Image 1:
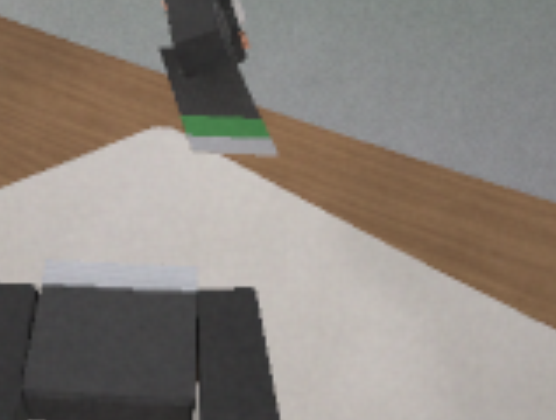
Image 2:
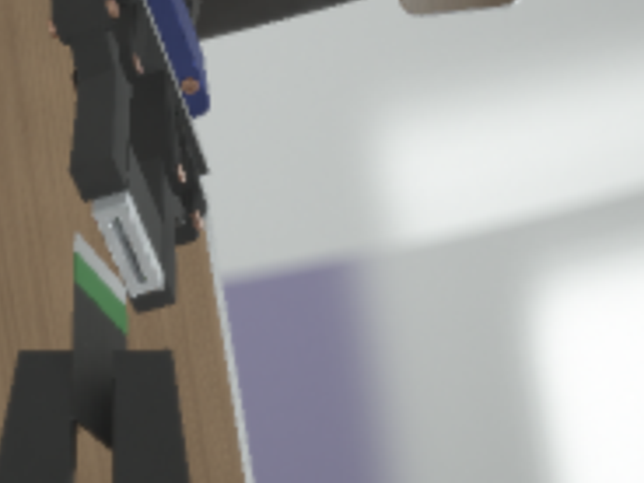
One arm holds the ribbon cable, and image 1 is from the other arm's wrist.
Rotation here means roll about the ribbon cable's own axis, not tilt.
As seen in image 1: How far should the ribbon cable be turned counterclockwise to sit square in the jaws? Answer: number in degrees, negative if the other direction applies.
29
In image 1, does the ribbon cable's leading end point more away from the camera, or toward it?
toward
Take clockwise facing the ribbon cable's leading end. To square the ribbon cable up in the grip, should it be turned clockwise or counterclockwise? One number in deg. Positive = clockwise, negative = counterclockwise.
-29
